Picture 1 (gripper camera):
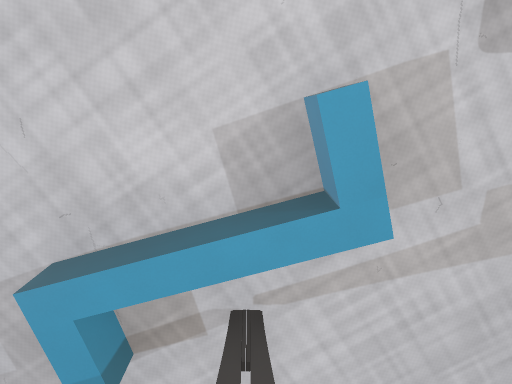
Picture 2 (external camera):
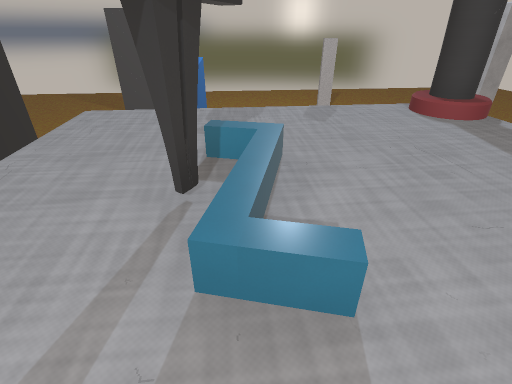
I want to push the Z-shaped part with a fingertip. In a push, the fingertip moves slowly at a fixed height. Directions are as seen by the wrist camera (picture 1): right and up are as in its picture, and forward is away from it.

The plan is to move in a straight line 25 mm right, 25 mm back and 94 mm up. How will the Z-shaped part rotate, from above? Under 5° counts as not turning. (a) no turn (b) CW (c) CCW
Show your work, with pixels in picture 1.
The push goes from [246, 313] to [304, 111].
In picture 1, it goes mostly up.
The center of mass is at [205, 252]. Projected to the push's height, it's at [207, 245].
The push's line passes right of the center of mass.
Pushing up, right of the center of mass, turns it counterclockwise.
Answer: c
